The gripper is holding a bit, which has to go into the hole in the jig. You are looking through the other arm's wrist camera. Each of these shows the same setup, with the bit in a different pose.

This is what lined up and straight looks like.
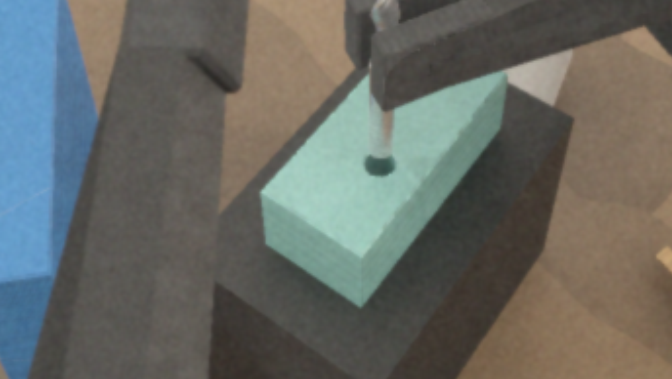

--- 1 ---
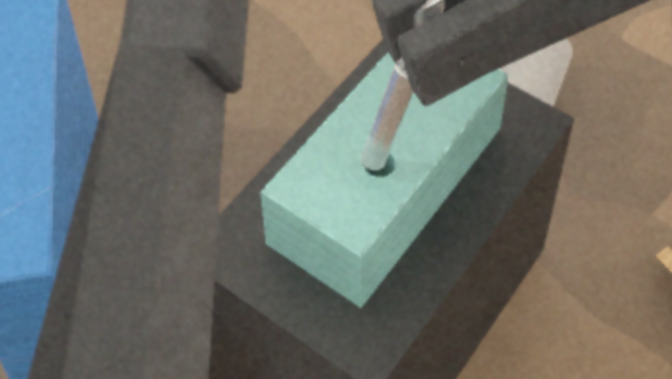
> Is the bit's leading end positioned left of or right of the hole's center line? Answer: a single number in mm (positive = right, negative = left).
-1.5
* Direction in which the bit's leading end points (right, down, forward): [-0.26, 0.75, 0.61]
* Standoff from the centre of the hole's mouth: 2.5 mm

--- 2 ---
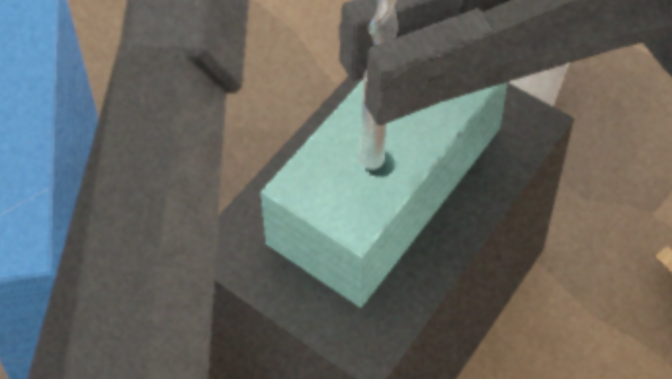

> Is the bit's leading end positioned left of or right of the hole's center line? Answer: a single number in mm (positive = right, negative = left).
-1.6
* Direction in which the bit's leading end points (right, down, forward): [-0.06, 0.69, 0.72]
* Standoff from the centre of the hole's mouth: 5.4 mm

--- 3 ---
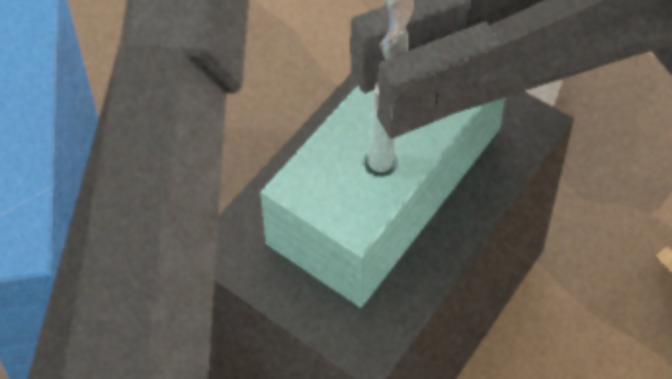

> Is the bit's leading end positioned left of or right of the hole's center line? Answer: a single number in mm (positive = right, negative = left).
0.0
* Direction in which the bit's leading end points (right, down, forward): [-0.06, 0.64, 0.76]
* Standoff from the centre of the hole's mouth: 0.3 mm

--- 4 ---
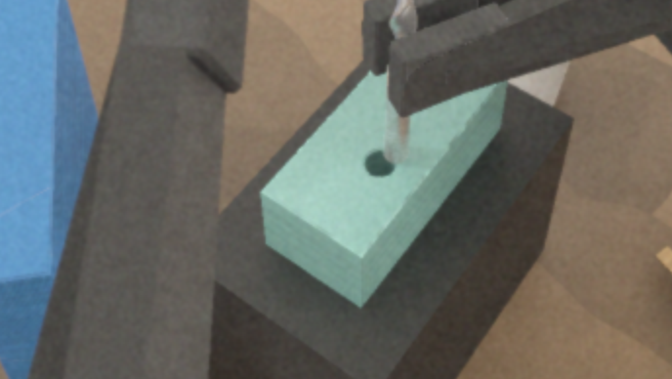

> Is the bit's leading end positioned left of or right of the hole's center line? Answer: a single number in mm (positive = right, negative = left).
2.9
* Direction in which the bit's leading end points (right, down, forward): [-0.03, 0.71, 0.71]
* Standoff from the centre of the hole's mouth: 0.2 mm

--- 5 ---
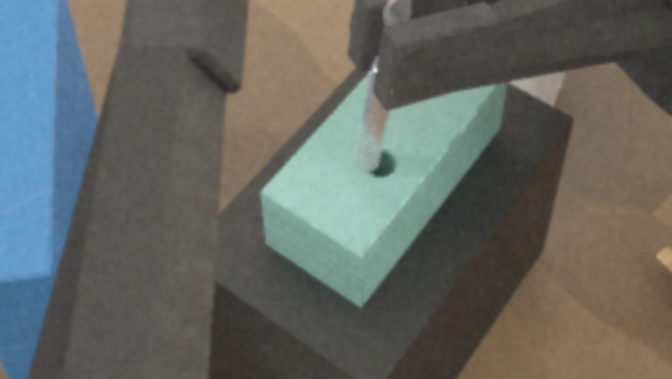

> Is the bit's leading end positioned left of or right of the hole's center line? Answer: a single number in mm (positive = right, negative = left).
-2.5
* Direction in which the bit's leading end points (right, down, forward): [-0.15, 0.78, 0.61]
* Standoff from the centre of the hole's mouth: 0.5 mm

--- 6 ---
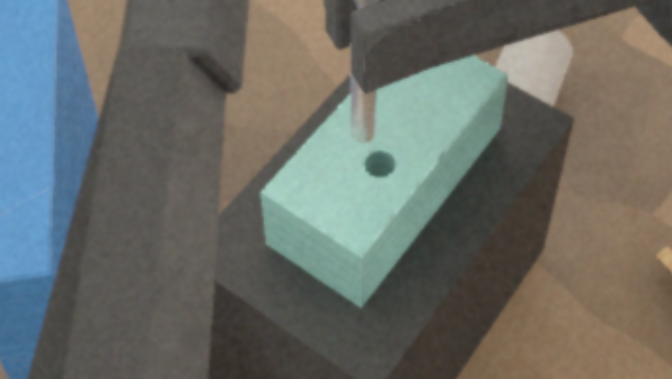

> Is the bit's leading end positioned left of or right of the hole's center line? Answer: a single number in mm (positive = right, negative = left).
-3.1
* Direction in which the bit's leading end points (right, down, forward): [-0.02, 0.70, 0.71]
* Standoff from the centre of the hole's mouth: 11.4 mm

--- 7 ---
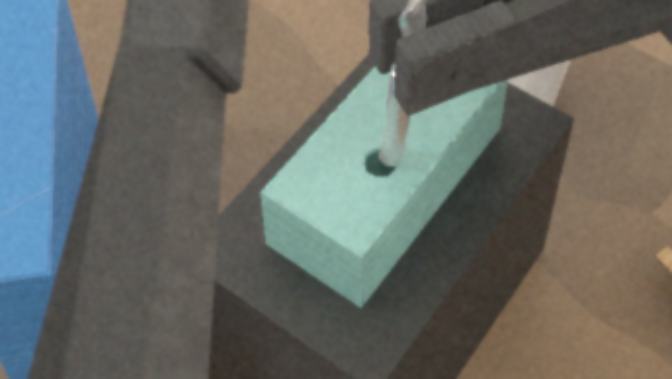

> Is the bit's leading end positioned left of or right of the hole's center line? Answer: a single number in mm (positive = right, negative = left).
2.0
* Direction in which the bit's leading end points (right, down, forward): [-0.09, 0.73, 0.68]
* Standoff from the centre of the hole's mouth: 0.3 mm
